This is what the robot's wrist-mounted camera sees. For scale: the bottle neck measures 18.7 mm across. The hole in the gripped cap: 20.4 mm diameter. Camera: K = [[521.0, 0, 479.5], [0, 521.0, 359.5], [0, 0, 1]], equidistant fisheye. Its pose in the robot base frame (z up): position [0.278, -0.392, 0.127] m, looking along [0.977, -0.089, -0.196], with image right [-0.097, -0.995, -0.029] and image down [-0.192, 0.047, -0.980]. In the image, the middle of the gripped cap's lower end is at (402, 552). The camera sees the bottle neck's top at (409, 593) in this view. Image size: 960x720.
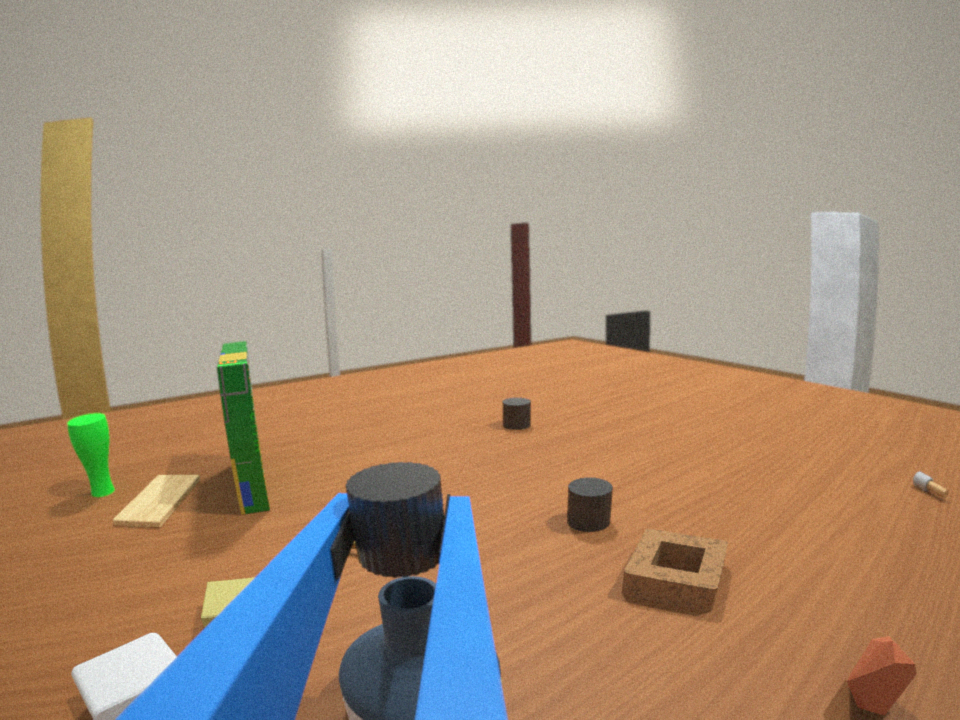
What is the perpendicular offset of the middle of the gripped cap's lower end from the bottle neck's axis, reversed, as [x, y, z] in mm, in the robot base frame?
[4.1, -0.2, 0.0]
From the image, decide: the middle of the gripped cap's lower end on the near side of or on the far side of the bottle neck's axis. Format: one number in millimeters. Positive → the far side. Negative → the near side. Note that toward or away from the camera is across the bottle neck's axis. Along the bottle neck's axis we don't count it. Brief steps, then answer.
Lower end at (402, 552), bottle neck at (409, 593)
Gap along the axis ≈ 17.1 mm
Pushed straight on, it lands at (408, 601)
Its miss has a component of 8.1 px to the near side
Scale that way ≈ 2.0 px/mm
Offset = 8.1 / 2.0 = 4.0 mm
Answer: -4.0
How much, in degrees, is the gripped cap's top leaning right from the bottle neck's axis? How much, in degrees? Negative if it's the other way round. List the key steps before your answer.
Lower end at (402, 552)
20 mm back along its center line: (393, 487)
If it were straight, that would be at (395, 487)
The difference has a component of 2.2 px left
At about 3.85 px/mm, that's 2.2 / 3.85 = 0.6 mm
Its top leans asin(0.6 / 20) = 2° that way, so its lower end points right
Answer: -2
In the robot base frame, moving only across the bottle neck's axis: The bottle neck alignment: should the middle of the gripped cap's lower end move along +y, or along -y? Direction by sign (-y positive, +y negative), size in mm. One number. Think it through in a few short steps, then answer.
Move right ≈ 0.6 mm, along [0.09, -1.00, 0.00]
Move to the far side ≈ 4.1 mm, along [1.00, 0.09, 0.00]
y: 0.6 × -1.0 + 4.1 × 0.09 = -0.2 mm
Answer: 0.2
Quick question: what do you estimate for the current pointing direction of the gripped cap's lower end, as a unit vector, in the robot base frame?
[-0.01, -0.03, -1.00]
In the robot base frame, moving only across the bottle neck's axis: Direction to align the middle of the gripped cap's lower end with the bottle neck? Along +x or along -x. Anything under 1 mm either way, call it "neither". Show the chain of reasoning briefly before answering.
Move right ≈ 0.6 mm, along [0.09, -1.00, 0.00]
Move to the far side ≈ 4.1 mm, along [1.00, 0.09, 0.00]
x: 0.6 × 0.09 + 4.1 × 1.0 = 4.2 mm
Answer: +x
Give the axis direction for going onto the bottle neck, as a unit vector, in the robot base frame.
[0.00, 0.00, -1.00]
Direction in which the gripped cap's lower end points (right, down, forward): [0.06, 0.98, 0.19]
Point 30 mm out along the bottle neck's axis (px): (399, 504)
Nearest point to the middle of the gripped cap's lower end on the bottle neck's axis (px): (404, 544)
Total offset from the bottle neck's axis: 4.1 mm
